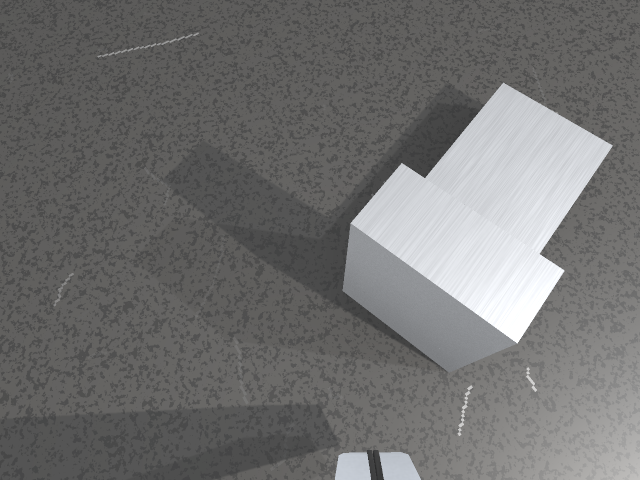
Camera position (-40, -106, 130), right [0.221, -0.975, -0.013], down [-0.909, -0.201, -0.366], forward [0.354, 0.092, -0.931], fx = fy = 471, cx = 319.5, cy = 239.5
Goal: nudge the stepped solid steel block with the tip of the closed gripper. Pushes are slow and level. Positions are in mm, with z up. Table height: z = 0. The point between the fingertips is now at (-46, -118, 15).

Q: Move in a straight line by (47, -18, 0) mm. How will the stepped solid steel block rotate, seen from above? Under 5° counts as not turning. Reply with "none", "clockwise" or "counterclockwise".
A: counterclockwise

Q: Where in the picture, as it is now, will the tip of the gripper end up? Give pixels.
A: (475, 279)

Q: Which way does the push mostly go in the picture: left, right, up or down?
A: up

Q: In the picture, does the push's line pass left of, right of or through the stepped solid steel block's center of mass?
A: Right of it
